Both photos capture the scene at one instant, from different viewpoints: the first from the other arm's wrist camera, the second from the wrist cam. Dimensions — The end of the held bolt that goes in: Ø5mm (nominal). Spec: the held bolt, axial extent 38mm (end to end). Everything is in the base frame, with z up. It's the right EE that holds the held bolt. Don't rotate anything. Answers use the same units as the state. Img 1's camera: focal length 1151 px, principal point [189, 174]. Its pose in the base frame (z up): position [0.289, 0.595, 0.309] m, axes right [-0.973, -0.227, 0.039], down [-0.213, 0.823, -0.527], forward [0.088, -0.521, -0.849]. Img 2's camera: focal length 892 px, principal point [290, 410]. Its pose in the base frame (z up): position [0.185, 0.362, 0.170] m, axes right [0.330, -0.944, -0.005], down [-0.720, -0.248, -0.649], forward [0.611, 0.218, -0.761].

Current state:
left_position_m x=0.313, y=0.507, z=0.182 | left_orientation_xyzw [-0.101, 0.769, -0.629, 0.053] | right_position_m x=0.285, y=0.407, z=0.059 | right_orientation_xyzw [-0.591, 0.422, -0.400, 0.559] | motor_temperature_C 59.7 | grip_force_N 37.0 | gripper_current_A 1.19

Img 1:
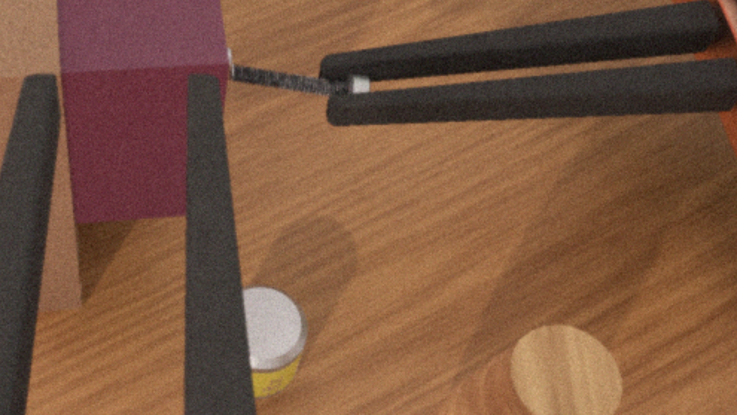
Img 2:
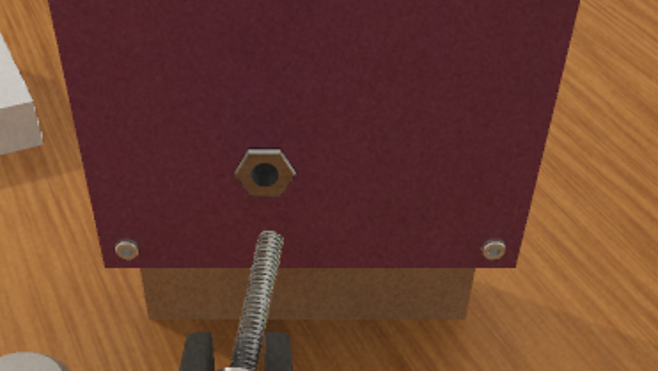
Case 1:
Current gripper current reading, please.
1.19 A
